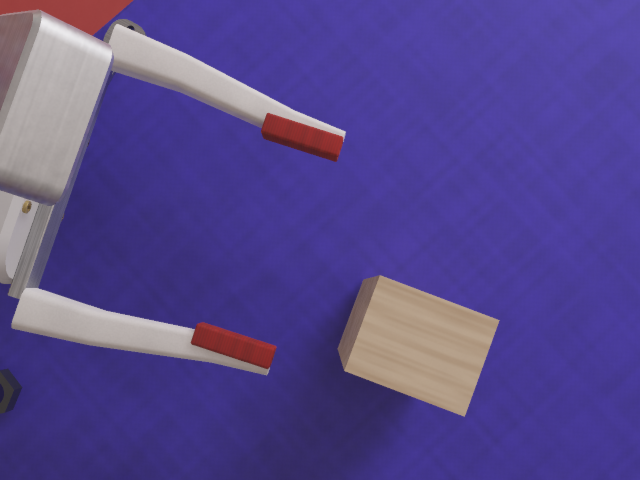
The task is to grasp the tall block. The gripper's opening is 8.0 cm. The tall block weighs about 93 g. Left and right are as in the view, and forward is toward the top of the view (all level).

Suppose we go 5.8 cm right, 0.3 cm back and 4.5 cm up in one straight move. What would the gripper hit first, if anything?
The tall block
